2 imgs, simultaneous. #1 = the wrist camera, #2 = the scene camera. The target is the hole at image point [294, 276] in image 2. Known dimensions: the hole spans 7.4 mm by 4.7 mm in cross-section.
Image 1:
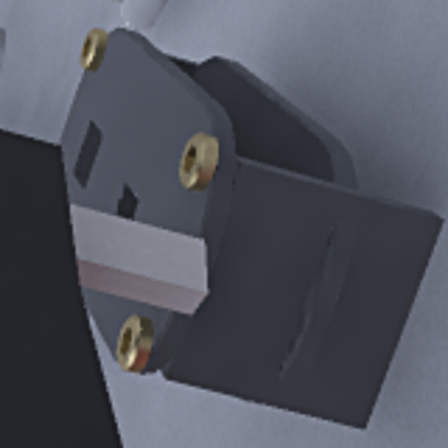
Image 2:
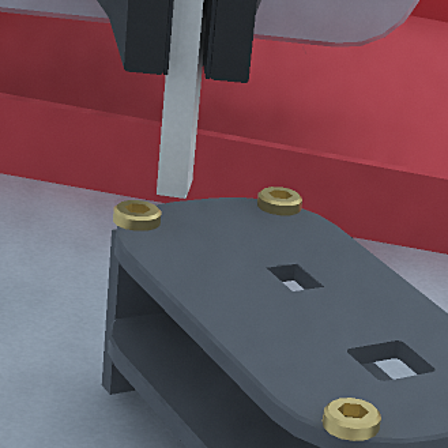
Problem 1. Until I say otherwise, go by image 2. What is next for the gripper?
Turn the held piece 34 deg counterclockwise, as seen from its tail end. Move the held piece 17.9 mm right and 25.7 mm closer to the camera. Then guide it straight in.
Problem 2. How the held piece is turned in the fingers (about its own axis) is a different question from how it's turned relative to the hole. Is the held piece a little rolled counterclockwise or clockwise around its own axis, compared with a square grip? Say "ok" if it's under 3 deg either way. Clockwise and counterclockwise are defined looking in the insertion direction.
Clockwise
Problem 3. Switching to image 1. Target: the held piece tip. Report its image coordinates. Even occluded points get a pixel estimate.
(198, 277)
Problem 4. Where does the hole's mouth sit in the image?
(126, 208)
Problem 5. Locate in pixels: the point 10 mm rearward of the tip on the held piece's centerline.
(112, 254)
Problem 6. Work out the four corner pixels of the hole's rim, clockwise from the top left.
(125, 183), (138, 201), (126, 235), (113, 216)
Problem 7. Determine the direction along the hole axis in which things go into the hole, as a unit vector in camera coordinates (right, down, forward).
[0.94, 0.28, 0.18]
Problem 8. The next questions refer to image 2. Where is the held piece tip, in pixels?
(174, 187)
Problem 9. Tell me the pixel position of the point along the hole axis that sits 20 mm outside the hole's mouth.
(312, 137)
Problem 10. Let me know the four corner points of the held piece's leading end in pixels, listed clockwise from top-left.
(163, 176), (192, 181), (185, 198), (156, 194)
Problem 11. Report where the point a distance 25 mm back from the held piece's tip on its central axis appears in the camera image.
(188, 23)
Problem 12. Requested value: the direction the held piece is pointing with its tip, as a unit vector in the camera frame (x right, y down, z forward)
[-0.18, 0.88, 0.45]
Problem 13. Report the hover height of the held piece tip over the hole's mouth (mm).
0.1 mm
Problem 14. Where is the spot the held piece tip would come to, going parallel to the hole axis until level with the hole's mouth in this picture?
(174, 188)
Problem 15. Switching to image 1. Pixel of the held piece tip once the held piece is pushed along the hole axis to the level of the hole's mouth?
(199, 277)
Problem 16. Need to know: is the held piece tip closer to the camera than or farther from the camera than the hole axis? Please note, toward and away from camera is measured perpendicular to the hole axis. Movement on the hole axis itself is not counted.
Closer
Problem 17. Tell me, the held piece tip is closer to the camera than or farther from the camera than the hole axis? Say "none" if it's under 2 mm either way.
Closer
